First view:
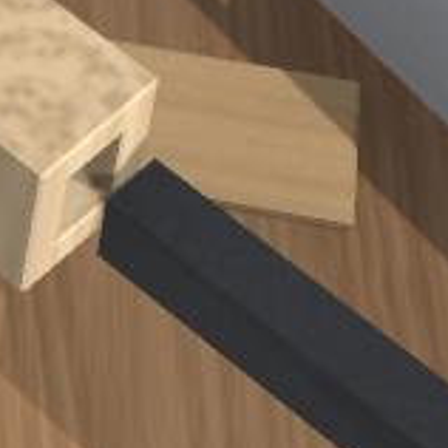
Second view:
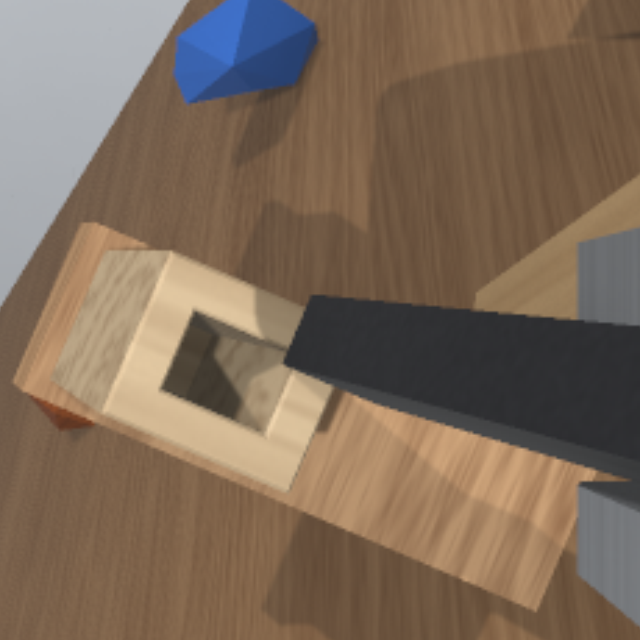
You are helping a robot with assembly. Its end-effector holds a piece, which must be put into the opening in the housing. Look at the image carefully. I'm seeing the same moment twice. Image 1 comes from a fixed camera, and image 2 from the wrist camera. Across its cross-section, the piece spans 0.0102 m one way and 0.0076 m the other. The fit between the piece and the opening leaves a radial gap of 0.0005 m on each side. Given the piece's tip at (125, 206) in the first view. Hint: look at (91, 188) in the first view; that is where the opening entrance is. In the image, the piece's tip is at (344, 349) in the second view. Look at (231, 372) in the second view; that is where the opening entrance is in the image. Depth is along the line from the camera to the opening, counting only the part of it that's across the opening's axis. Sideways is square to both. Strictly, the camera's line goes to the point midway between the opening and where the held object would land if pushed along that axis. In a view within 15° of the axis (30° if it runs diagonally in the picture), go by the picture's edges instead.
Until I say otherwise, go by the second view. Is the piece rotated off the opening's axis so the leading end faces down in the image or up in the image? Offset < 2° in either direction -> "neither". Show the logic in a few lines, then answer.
Leading end at (344, 349)
30 mm back along its center line: (523, 386)
If it were straight, that would be at (523, 386)
The difference has a component of 0.0 px up in the image
At about 13.85 px/mm, that's 0.0 / 13.85 = 0.0 mm
Its rear end leans asin(0.0 / 30) = 0° that way
Answer: neither
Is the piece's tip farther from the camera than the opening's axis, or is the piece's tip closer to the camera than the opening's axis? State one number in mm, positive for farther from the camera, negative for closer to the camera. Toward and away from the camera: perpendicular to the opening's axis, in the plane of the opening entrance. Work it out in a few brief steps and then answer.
The second view: leading end at (344, 349), opening at (231, 372)
The first view: leading end at (125, 206), opening at (91, 188)
Let g be the gap along the axis, d the offset away from the second view's camera, and s the offset downward in the second view
s ≈ -5.1 mm
In the second view it looks 9.3 mm out along the axis: 0.33 g + 0.94 d + 0.06 s = 9.3
In the first view it looks 3.9 mm out along the axis: 0.95 g + 0.29 d - 0.12 s = 3.9
Solving: g = 0.4 mm, d = 10.1 mm
Answer: 10.1
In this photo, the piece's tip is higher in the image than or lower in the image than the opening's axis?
Higher
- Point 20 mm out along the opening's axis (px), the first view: (250, 313)
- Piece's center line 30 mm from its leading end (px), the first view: (364, 393)
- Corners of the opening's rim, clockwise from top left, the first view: (68, 179), (125, 132), (112, 196), (57, 243)
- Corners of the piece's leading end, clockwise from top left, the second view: (311, 294), (406, 334), (376, 404), (281, 364)
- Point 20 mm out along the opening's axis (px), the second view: (312, 399)
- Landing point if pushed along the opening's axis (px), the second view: (342, 349)
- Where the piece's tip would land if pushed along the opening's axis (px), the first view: (122, 204)
